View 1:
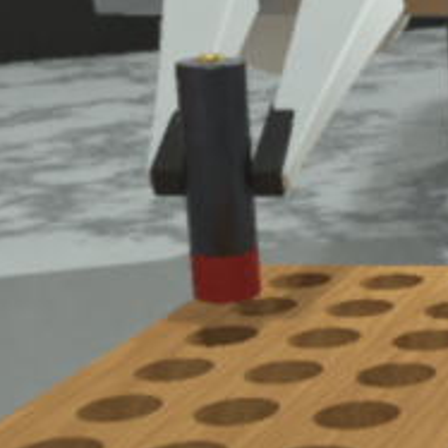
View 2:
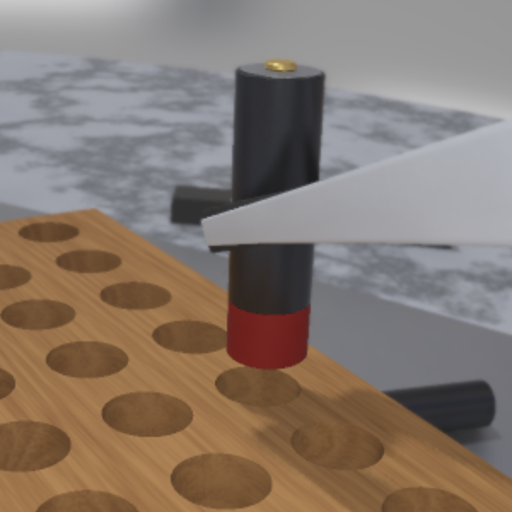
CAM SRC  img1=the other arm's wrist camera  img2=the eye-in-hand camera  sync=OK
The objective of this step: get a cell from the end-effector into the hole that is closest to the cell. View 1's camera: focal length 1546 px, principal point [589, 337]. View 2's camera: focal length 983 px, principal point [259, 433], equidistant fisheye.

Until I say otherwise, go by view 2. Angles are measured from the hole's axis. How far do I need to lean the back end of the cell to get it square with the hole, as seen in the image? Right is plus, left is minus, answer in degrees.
3°
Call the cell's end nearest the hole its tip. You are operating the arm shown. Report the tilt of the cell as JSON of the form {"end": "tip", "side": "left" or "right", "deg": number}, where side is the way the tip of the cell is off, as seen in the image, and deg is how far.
{"end": "tip", "side": "right", "deg": 3}
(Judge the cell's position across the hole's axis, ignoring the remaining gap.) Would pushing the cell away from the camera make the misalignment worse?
No
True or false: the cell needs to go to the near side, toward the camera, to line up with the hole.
False
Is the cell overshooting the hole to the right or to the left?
right
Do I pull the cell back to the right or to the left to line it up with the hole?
left
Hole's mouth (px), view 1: [221, 335]
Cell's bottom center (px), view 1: [227, 295]
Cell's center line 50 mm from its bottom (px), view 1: [210, 61]
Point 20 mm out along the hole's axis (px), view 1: [211, 245]
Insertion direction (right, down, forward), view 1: [0.04, 0.96, 0.29]
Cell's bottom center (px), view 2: [266, 352]
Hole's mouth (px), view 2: [258, 385]
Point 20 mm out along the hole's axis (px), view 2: [268, 284]
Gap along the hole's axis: 8.3 mm
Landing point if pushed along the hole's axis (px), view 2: [262, 393]
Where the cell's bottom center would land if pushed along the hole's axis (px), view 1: [231, 332]
